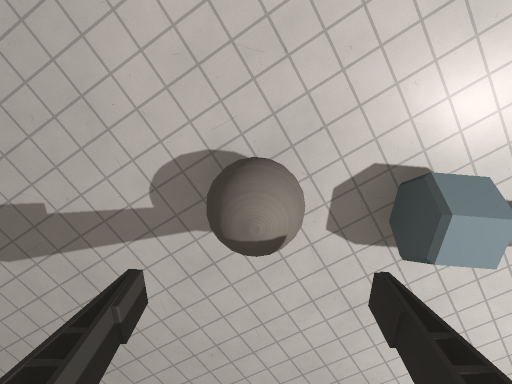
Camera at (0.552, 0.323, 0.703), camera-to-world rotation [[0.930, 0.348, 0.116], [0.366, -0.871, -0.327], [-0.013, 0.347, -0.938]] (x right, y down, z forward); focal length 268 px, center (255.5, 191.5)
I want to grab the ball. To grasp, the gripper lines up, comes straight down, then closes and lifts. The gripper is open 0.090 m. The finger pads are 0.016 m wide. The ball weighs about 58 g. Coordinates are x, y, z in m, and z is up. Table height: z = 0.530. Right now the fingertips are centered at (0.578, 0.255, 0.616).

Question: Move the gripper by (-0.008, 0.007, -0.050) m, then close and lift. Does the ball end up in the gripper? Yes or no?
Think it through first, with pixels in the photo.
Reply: Open fingertips: (170, 212) and (329, 213)
Their height above the table: 0.035 m
Way in: clear.
The fingers overlap it by 0.022 m from their tips.
Width at the pads: 0.054 m
Once gripped, the pads press on it about 10° from head-on.
Weight: about 58 g
Center of mass: (255, 206), 0.001 m horizontally from the middle of where it's gripped
The pads can hold that.
Answer: Yes

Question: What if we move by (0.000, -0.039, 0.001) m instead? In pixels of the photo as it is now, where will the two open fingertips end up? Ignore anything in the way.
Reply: (125, 353) and (326, 356)

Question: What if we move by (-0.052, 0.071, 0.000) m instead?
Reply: (29, 50) and (336, 51)

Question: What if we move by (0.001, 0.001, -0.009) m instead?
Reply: (157, 272) and (366, 274)

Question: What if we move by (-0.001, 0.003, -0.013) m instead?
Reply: (157, 261) and (361, 264)

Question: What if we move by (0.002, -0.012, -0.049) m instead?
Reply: (178, 247) and (331, 248)

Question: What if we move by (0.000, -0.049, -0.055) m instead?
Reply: (161, 286) and (299, 287)

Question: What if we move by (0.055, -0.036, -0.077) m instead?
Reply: (248, 275) and (370, 277)

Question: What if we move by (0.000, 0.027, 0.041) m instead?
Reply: (102, 318) and (502, 323)
